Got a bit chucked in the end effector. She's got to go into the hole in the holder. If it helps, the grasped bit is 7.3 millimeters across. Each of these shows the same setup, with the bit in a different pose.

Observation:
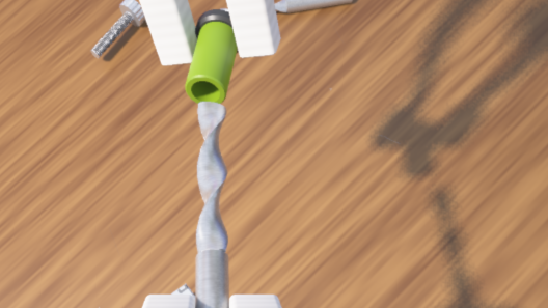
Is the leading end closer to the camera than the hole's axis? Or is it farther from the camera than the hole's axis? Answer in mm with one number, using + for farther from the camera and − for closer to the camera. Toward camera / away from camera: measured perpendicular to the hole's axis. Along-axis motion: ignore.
-7
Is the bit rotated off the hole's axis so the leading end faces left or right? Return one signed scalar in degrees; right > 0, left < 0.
-11
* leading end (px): (212, 106)

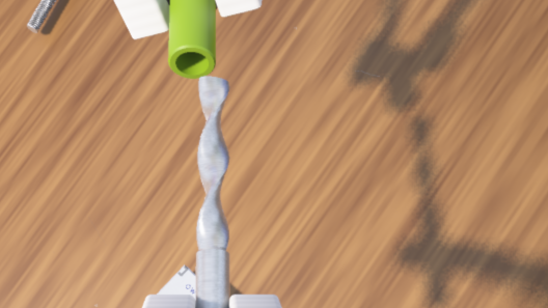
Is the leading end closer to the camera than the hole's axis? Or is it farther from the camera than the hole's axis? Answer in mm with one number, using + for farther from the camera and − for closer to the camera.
0
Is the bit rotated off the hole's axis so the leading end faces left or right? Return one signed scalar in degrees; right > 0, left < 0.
0
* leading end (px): (214, 81)

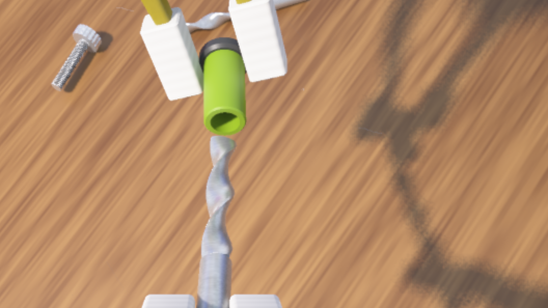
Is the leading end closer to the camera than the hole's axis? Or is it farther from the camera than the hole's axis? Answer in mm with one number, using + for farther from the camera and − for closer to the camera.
4
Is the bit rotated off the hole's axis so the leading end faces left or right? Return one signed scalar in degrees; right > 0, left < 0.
3
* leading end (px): (223, 141)

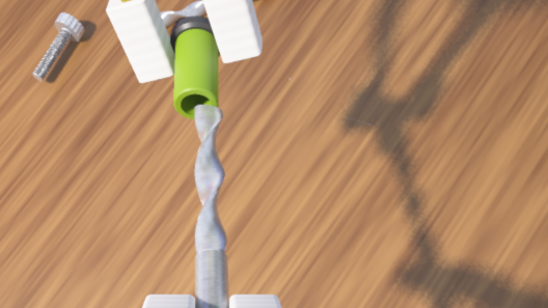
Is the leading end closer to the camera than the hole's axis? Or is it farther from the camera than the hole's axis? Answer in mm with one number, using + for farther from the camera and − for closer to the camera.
1
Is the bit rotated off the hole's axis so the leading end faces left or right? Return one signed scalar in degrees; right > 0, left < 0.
-1
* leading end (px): (208, 109)

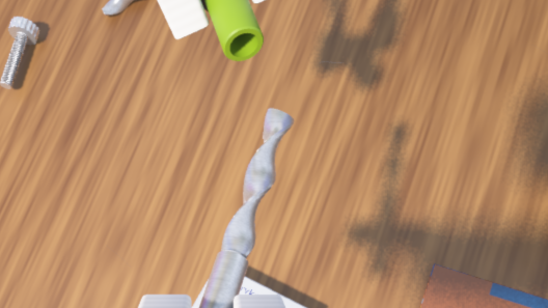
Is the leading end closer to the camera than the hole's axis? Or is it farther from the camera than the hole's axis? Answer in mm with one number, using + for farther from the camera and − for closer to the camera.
1
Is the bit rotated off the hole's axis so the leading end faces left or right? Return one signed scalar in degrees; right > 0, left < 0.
30
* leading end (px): (280, 115)

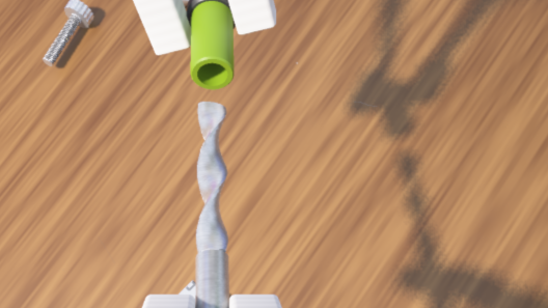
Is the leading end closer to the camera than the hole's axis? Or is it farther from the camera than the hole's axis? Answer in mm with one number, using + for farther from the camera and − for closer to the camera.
0
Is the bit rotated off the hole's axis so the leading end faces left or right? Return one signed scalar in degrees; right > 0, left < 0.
0
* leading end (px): (212, 106)

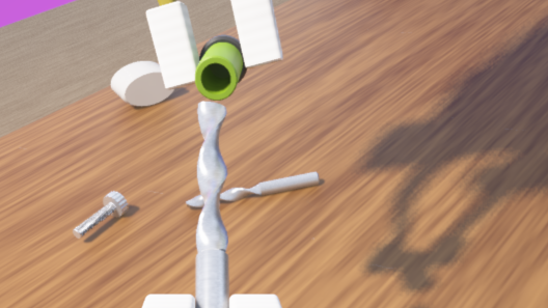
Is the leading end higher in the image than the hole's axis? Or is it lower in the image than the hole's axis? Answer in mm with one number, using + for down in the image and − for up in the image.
5
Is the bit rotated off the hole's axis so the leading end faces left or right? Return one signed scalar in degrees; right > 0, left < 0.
-5
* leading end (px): (212, 106)

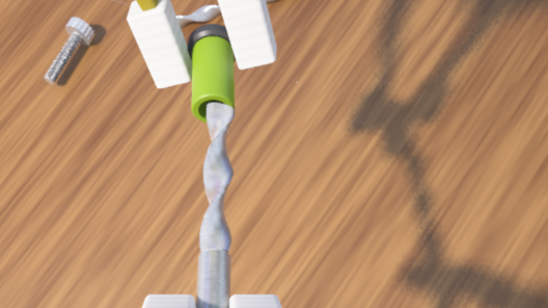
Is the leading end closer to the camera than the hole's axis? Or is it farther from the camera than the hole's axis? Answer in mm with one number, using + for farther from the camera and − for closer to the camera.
-4
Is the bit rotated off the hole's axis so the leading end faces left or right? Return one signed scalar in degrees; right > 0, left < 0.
2
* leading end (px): (221, 108)
